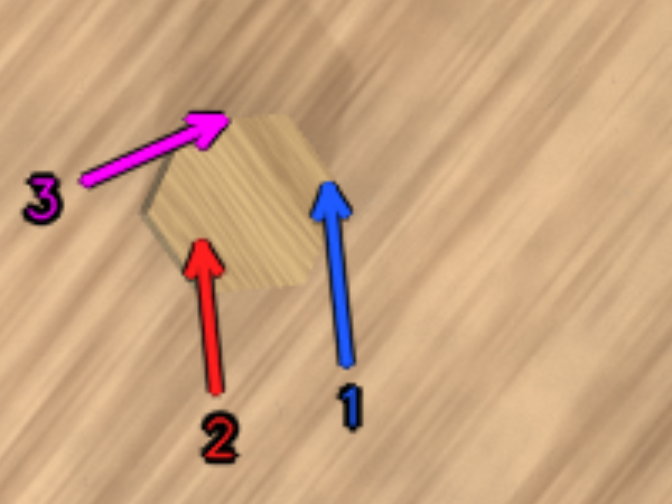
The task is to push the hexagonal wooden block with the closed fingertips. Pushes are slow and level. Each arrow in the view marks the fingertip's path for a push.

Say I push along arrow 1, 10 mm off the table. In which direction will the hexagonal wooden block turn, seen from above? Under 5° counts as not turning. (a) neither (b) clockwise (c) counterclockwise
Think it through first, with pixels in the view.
The push goes from [346, 362] to [328, 187].
In the view, it goes mostly up.
The center of mass is at [238, 204].
The push's line passes right of the center of mass.
Pushing up, right of the center of mass, turns it counterclockwise.
Answer: c
